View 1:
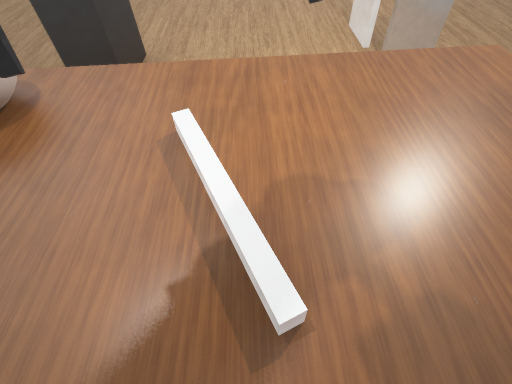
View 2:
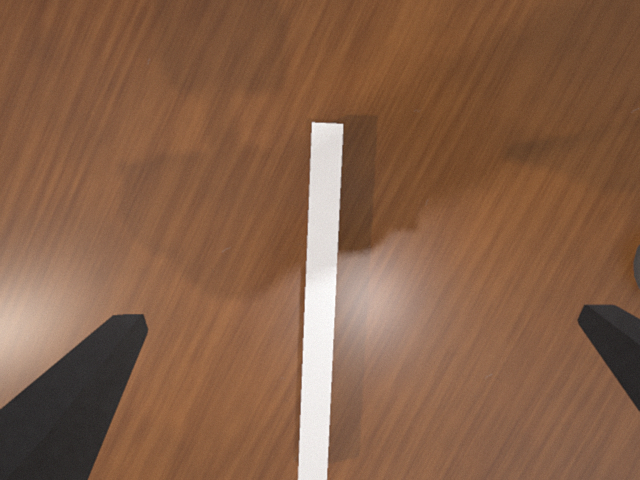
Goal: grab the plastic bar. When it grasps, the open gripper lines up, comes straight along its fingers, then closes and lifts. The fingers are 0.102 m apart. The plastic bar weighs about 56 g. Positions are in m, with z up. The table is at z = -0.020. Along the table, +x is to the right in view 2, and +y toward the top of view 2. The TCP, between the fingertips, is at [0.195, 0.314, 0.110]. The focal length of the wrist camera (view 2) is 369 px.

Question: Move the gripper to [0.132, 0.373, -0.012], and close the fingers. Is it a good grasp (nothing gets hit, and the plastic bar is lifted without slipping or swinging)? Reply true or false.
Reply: false

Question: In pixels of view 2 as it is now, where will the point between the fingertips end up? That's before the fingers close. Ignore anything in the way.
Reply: [219, 145]

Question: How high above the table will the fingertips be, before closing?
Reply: 0.008 m
